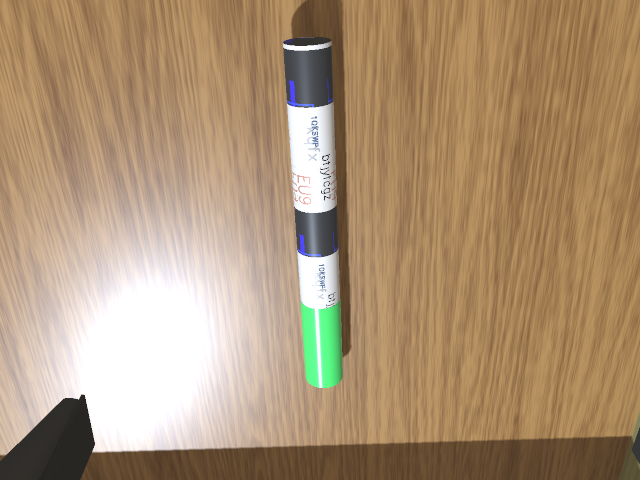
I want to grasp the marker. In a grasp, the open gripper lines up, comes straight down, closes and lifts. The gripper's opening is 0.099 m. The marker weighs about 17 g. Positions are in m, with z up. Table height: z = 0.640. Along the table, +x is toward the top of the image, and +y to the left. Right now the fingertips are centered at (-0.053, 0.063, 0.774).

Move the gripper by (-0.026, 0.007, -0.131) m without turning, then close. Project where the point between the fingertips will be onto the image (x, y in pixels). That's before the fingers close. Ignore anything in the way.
(321, 225)

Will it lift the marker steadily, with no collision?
Yes
